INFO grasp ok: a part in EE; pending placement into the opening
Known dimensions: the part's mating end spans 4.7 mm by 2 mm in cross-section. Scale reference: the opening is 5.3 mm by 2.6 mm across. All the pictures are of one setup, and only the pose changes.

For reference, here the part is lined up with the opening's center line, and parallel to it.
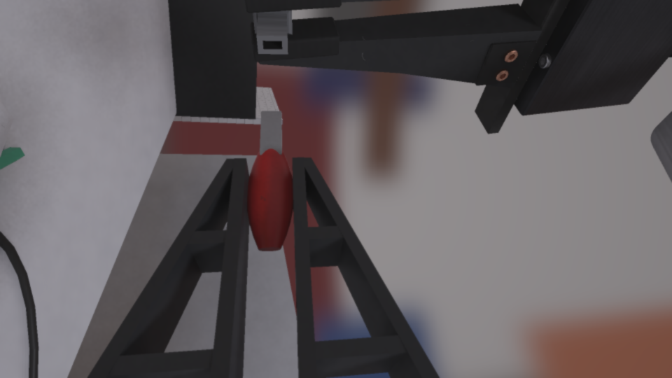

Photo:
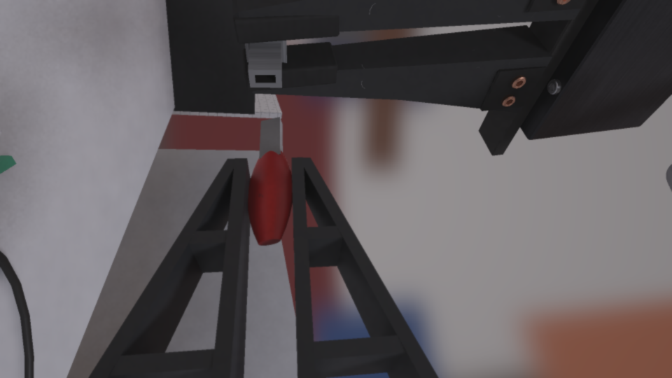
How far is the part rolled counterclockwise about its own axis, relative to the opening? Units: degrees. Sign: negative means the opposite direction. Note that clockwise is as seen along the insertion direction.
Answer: 14
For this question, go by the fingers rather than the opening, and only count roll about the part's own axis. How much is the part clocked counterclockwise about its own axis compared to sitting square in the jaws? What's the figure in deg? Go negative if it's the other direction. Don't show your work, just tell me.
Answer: 15
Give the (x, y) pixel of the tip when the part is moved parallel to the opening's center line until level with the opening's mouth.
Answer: [272, 80]
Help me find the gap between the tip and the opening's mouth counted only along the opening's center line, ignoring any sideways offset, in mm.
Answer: 15.1

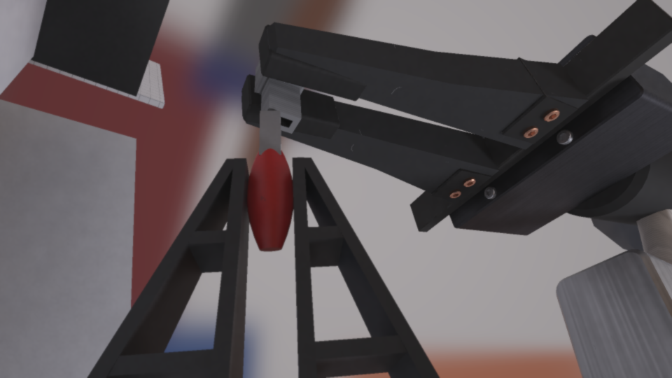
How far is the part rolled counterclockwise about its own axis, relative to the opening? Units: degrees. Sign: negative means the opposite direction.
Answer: 25
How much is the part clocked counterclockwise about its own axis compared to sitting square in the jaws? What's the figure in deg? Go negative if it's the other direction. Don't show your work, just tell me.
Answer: 0
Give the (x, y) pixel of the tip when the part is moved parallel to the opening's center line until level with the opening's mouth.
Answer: [270, 111]
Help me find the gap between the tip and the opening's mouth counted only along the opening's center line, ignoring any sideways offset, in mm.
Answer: 0.9

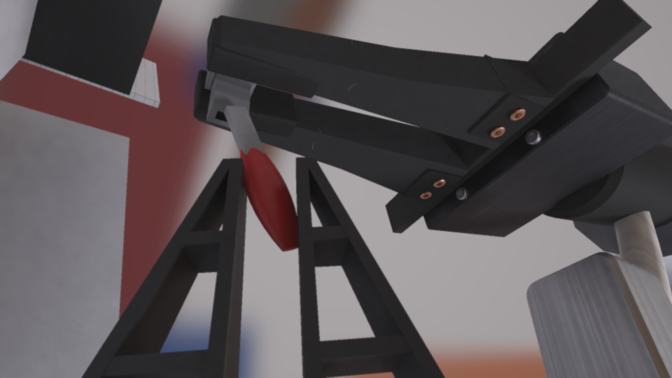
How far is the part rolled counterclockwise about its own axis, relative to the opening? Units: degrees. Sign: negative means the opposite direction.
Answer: 1
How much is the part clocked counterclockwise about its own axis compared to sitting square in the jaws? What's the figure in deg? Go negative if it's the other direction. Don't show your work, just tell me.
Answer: -26
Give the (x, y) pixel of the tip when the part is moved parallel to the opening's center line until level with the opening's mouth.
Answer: [235, 105]
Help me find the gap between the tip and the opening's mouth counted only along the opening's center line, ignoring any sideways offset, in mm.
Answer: 1.2

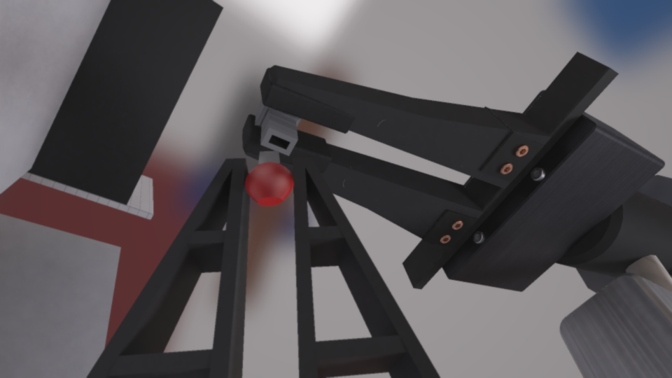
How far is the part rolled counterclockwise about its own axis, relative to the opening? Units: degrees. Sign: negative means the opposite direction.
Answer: 27
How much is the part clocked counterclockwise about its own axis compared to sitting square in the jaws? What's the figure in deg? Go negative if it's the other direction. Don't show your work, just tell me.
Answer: 1
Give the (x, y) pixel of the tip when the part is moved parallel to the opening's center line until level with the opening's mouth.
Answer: [269, 140]
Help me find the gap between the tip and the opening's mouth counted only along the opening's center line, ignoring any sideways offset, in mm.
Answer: 7.3
